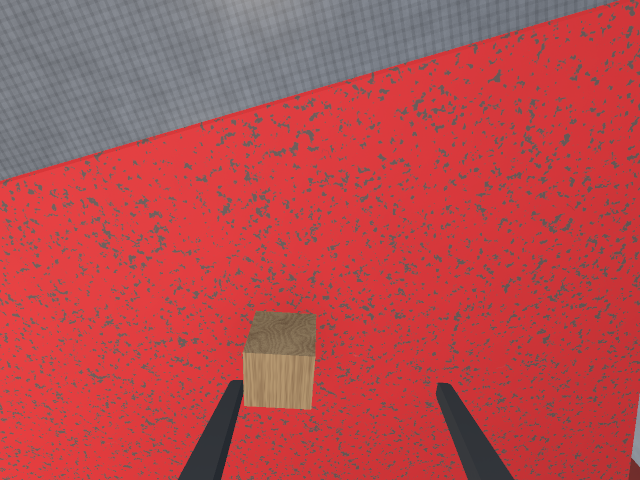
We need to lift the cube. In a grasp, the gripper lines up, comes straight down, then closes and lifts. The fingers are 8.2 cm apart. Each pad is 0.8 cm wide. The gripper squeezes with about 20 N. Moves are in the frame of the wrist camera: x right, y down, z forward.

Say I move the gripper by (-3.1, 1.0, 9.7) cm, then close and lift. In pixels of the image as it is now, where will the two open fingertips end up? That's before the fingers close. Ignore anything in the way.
(230, 340) and (345, 342)

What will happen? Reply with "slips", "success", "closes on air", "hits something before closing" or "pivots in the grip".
success

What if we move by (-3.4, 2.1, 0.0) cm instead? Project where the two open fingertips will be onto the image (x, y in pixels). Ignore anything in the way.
(162, 435) and (355, 438)

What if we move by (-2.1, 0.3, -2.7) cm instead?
(164, 430) and (404, 433)

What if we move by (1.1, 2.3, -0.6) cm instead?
(268, 448) and (469, 451)

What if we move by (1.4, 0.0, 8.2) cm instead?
(293, 331) and (415, 333)
